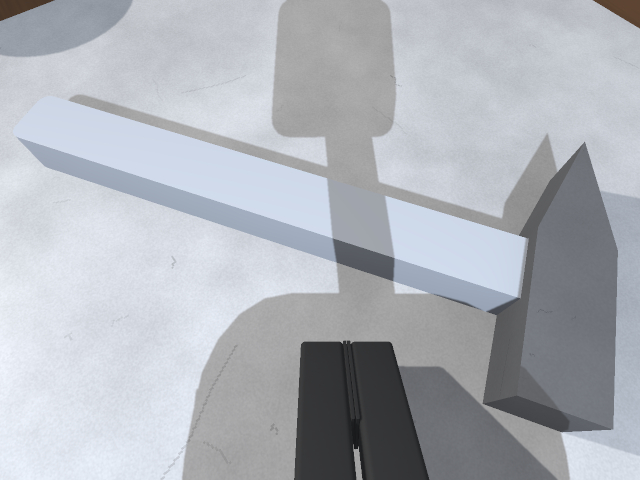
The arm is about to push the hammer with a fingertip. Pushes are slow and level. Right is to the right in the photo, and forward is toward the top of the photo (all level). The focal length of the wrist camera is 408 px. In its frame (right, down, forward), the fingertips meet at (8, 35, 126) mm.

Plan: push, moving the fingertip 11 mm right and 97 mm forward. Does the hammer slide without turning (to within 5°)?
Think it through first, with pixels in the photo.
The push goes from (346, 354) to (366, 116).
In the photo, it goes mostly up.
The center of mass is at (514, 282). Projected to the push's height, it's at (509, 286).
The push's line passes left of the center of mass.
Pushing up, left of the center of mass, turns it clockwise.
Answer: No
